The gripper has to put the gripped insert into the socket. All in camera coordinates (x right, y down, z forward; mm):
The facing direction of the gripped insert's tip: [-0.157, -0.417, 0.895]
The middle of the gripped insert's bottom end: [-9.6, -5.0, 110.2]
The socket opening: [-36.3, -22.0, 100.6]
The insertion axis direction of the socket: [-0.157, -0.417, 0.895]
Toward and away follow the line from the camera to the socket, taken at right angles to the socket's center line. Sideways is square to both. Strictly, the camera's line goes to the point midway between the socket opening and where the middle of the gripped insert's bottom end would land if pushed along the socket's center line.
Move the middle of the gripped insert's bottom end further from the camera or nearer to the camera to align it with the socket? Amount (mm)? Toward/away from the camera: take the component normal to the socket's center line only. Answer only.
nearer, 13.6 mm

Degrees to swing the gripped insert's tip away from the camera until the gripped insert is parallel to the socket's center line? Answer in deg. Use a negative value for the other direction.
0

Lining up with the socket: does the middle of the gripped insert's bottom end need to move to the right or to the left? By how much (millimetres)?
left, 30.1 mm
